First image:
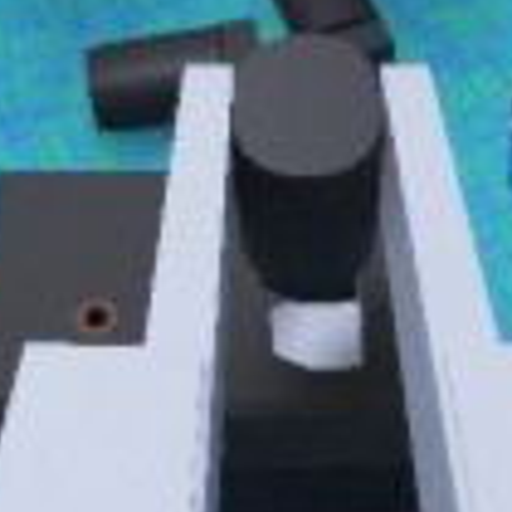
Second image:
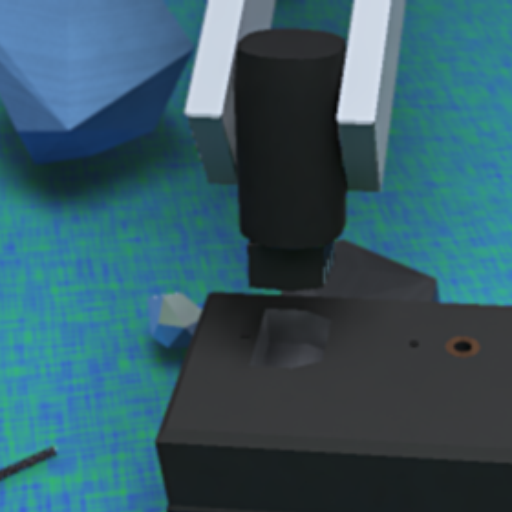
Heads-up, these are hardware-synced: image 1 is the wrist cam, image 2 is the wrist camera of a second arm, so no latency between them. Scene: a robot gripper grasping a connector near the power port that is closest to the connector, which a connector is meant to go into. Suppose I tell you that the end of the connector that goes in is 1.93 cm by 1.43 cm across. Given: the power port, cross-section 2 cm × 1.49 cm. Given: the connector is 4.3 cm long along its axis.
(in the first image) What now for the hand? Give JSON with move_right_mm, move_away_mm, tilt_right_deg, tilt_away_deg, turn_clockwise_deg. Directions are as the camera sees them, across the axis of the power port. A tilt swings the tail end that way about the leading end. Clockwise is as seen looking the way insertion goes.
{"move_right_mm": 1.9, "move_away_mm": -1.3, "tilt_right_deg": 1, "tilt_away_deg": 10, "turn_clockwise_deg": -1}
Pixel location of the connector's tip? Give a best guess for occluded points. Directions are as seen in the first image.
(308, 247)
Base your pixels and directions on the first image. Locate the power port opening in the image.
(317, 315)
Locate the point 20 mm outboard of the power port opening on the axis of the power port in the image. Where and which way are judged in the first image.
(320, 247)
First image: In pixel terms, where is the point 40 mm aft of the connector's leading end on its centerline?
(306, 115)
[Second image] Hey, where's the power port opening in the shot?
(292, 338)
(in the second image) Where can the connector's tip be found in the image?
(293, 270)
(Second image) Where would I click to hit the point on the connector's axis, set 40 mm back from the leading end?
(292, 62)
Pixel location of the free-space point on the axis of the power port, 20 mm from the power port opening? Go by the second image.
(285, 257)
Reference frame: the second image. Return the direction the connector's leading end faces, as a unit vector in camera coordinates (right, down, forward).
[-0.03, 0.81, 0.59]
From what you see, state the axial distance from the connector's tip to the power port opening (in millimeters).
18.0 mm
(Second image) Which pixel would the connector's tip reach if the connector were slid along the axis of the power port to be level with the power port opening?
(299, 342)
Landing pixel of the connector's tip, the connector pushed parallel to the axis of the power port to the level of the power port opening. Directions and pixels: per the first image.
(306, 308)
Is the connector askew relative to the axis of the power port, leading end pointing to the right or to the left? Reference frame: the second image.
left
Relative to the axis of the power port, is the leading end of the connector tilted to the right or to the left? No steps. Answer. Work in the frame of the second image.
left
